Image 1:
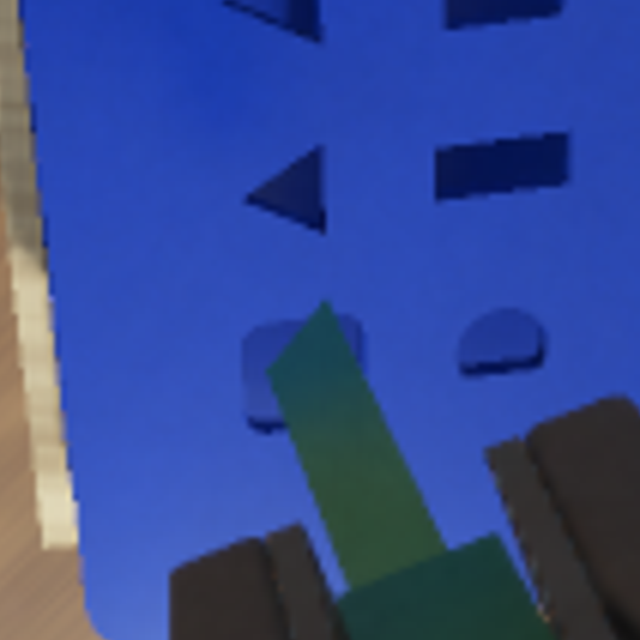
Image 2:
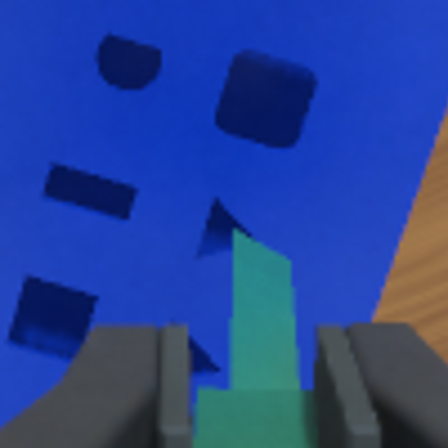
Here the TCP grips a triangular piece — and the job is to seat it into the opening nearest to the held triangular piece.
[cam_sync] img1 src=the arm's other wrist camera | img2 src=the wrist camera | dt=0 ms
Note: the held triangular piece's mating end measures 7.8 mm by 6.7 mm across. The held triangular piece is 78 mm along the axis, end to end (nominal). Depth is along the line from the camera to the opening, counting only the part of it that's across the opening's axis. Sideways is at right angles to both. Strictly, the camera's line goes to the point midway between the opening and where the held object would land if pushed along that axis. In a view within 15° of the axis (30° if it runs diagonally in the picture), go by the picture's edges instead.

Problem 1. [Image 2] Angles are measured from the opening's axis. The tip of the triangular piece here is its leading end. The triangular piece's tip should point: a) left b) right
a
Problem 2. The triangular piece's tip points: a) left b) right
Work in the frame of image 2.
b
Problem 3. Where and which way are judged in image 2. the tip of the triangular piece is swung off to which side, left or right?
right
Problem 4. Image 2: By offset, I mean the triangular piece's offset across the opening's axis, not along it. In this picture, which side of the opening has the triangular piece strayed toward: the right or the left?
It has strayed toward the right.
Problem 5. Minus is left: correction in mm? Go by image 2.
-2.7 mm
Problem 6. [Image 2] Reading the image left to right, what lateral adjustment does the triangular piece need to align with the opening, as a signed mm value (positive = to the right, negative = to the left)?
-2.7 mm
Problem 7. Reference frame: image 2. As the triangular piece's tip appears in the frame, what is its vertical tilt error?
Tip tilted up
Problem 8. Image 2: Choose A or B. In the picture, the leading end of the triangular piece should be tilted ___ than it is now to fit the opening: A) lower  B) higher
A
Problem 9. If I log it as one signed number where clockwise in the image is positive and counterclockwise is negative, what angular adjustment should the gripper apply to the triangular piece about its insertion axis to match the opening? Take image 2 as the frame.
17°
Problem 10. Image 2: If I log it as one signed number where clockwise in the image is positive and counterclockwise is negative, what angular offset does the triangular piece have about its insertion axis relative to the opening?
-17°
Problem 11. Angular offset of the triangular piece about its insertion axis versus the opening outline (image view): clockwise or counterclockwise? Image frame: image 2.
counterclockwise
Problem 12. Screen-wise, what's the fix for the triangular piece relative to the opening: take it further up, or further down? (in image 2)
Take it further down on the screen.
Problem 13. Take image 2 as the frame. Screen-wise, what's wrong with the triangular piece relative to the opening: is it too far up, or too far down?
It's too far up on the screen.
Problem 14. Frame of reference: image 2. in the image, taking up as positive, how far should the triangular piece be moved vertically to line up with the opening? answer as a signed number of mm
-2.0 mm
